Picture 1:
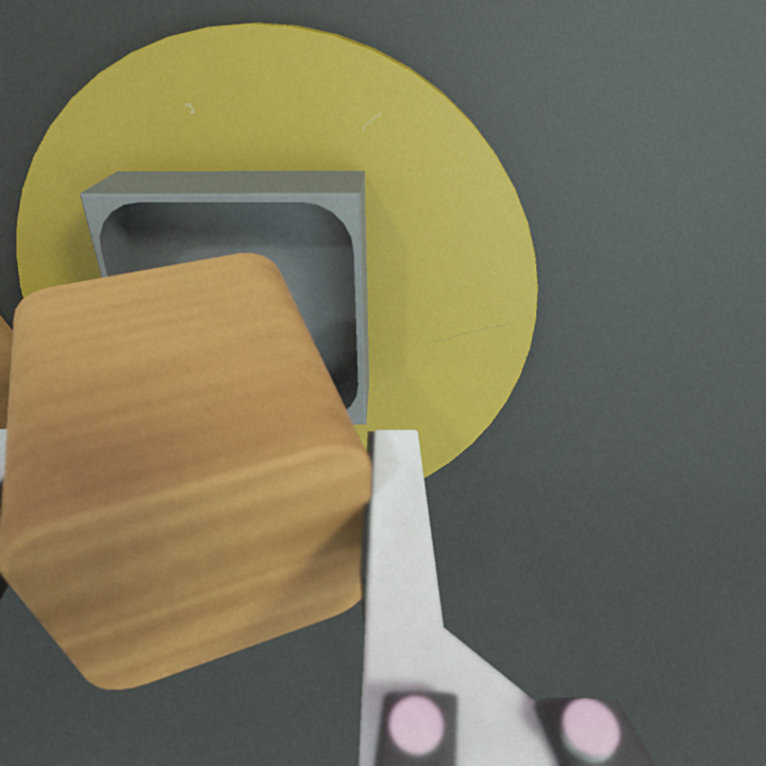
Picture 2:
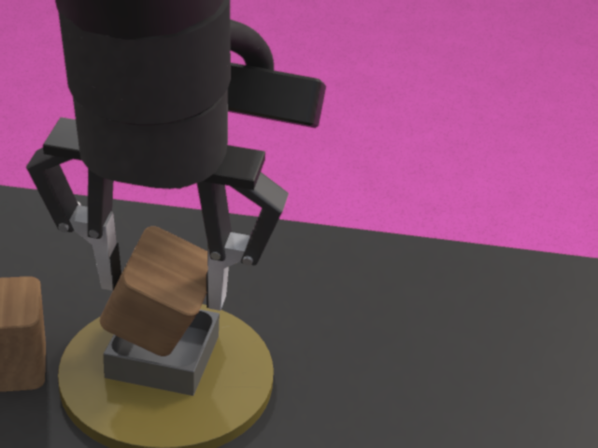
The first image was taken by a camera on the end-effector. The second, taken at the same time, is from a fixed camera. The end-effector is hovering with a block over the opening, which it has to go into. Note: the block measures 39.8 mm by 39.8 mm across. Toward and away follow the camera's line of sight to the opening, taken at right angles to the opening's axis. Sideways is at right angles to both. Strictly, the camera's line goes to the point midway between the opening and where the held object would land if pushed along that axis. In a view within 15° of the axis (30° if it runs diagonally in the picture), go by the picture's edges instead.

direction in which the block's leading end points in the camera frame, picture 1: [-0.36, -0.65, 0.67]
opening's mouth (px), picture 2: (162, 332)

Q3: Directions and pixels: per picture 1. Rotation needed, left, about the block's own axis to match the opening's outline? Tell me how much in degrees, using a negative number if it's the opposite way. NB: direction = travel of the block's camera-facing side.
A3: 0
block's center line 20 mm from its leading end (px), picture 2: (157, 293)
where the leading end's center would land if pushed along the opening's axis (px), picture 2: (146, 332)
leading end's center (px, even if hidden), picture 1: (175, 366)
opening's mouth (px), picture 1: (237, 321)
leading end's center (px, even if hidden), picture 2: (145, 313)
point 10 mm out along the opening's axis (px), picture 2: (162, 317)

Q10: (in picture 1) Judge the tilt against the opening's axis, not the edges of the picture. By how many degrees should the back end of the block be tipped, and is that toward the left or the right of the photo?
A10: 26°, toward the left.

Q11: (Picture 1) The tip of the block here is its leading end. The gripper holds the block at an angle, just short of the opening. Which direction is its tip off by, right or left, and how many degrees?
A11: Left, 26 degrees
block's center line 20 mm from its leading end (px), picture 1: (193, 450)
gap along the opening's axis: 12.6 mm

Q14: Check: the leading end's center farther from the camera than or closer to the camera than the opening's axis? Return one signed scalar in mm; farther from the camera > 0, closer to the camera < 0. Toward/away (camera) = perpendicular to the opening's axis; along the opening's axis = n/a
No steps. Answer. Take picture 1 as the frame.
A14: 6.4

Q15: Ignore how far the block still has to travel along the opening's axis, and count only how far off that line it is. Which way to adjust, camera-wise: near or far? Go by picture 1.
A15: Near.
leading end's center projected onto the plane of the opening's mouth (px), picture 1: (195, 332)
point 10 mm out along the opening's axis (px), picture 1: (224, 347)
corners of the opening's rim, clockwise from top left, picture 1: (88, 202), (352, 201), (359, 420), (144, 418)
